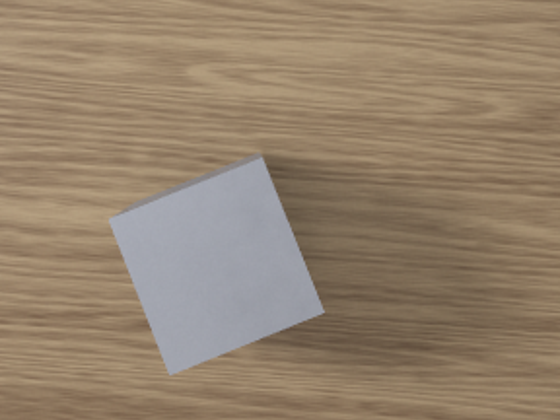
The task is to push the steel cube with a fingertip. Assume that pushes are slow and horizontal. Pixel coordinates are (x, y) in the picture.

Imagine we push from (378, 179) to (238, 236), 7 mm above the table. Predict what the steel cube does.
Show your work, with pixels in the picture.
In the picture, it goes mostly left.
The center of mass is at (219, 251). Projected to the push's height, it's at (221, 241).
The push's line passes through the center of mass.
Pushing left, through the center of mass, slides it with almost no turn.
Answer: It slides along with almost no turn.
